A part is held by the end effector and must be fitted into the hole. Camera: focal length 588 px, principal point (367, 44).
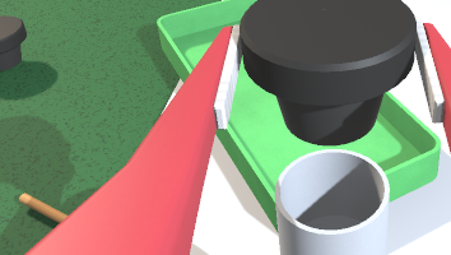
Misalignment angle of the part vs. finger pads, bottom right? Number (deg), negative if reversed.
0
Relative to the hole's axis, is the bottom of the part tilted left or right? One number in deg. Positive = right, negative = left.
0
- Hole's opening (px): (332, 188)
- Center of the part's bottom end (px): (330, 114)
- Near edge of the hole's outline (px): (333, 230)
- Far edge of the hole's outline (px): (331, 152)
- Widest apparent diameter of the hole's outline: 104 px
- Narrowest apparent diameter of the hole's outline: 77 px
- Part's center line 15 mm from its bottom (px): (329, 61)
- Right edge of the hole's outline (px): (384, 186)
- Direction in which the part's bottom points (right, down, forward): [-0.02, 0.84, 0.54]
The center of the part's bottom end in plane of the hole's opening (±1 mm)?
No
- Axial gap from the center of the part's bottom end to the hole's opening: 24 mm
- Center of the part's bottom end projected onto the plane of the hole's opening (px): (332, 188)
